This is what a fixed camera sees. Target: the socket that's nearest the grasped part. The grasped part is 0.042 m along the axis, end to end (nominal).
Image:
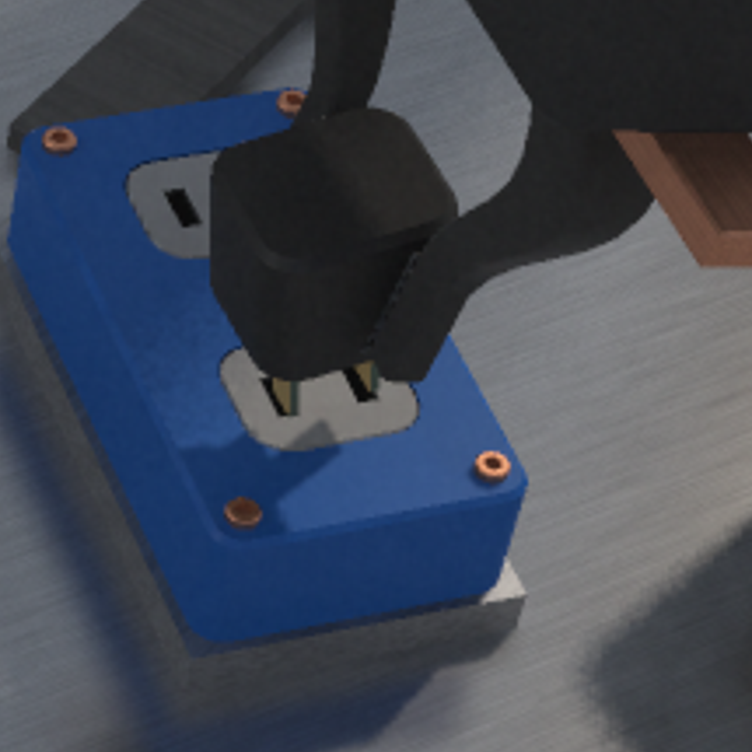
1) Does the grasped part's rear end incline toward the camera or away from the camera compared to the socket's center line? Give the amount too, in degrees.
toward, 3°
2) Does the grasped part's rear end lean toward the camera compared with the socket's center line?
yes
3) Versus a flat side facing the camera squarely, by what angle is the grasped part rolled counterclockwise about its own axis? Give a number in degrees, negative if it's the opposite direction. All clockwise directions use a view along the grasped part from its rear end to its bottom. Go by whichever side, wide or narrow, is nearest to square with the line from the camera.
+25
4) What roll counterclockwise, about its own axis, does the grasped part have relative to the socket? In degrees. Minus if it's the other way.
+2
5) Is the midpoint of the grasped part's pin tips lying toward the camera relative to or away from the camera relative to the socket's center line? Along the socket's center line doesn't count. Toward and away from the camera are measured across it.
toward
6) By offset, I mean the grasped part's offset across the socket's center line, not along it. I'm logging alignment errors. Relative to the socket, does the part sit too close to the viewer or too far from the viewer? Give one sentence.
It sits too close to the viewer.
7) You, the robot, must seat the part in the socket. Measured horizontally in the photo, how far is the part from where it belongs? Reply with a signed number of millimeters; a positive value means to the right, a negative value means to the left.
+1.0 mm
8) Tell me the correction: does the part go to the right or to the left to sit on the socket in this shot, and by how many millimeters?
To the left, 1.0 millimeters
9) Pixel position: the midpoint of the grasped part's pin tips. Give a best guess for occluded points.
(325, 390)
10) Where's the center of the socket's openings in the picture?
(319, 388)
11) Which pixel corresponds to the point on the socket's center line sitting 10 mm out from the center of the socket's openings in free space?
(330, 340)
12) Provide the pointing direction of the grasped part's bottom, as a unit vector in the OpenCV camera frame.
[0.06, 0.61, 0.79]
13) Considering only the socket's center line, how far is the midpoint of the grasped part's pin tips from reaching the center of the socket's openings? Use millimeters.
5.5 mm
